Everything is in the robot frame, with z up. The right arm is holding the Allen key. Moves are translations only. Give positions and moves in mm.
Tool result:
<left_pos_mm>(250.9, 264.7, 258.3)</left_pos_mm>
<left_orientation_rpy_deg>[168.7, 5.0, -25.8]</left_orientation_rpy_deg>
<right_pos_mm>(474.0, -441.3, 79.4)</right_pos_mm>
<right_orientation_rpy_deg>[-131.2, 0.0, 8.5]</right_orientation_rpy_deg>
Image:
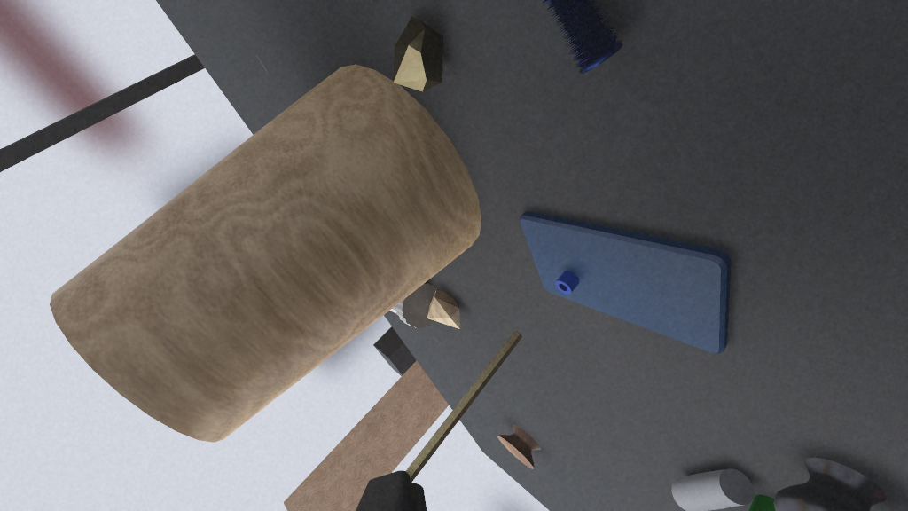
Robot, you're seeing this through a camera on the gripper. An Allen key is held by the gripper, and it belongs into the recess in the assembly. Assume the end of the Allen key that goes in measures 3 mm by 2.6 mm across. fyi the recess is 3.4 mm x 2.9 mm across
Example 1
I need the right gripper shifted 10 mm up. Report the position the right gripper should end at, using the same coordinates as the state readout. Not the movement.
(474.0, -441.3, 89.4)

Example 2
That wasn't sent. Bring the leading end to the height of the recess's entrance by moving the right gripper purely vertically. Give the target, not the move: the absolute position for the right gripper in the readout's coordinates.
(474.0, -441.3, 59.5)
